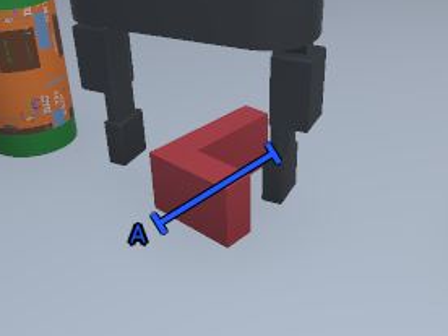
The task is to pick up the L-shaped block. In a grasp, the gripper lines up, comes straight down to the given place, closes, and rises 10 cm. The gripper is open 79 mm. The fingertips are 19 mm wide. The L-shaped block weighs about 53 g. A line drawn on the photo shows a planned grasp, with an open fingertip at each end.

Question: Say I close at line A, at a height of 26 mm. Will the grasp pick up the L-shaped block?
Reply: Yes.
